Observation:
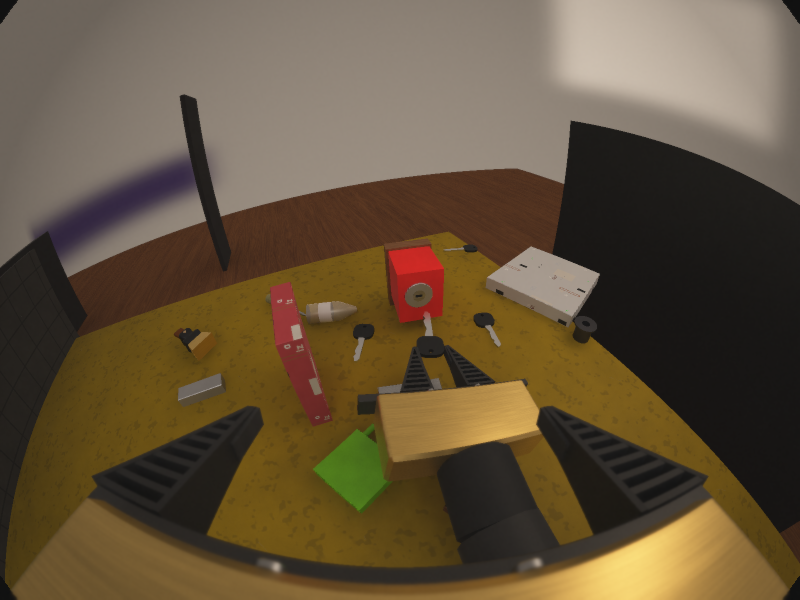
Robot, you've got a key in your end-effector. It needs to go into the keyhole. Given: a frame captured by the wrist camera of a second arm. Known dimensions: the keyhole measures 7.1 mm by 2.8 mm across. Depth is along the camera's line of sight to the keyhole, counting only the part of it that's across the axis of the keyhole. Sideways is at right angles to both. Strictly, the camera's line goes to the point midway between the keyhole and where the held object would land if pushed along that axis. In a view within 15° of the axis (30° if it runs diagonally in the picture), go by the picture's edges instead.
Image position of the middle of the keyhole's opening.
(419, 295)
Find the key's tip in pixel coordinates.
(425, 312)
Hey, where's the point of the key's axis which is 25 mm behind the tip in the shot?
(428, 330)
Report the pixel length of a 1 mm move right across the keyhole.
1.0
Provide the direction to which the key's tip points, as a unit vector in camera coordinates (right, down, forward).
[-0.02, -0.59, 0.81]
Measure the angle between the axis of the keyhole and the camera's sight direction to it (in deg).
37
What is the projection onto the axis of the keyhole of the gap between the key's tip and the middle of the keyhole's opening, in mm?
23.2
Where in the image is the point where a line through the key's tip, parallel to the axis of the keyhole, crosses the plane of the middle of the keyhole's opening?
(419, 298)
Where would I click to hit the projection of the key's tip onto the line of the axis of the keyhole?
(425, 309)
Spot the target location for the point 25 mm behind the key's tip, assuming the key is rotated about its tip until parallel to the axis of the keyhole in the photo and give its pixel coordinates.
(433, 329)
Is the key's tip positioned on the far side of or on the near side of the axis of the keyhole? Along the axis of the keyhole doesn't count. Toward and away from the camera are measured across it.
Far side
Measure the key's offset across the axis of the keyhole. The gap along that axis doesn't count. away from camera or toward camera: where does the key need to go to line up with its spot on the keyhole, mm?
toward camera, 3.4 mm
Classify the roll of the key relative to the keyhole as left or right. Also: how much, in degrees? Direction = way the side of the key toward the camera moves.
Can't tell exactly from this view: somewhere between 25° left and 17° right. A closer look or another angle would help.
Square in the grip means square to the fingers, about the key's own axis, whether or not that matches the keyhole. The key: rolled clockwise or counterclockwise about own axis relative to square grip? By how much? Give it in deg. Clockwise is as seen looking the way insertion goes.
Hard to tell from this view: somewhere between 23° clockwise and 20° counterclockwise. A closer look or another angle would help.
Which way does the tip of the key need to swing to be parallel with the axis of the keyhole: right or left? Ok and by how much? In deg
10° left
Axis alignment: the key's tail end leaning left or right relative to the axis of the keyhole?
Left
